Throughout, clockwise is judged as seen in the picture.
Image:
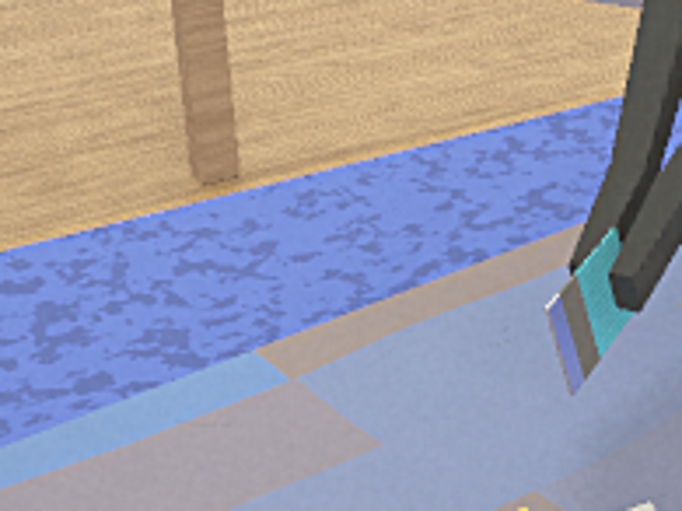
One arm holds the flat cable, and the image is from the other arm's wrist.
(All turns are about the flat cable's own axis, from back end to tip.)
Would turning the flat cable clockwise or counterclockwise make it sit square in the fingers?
Clockwise
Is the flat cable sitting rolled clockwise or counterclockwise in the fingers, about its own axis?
Counterclockwise
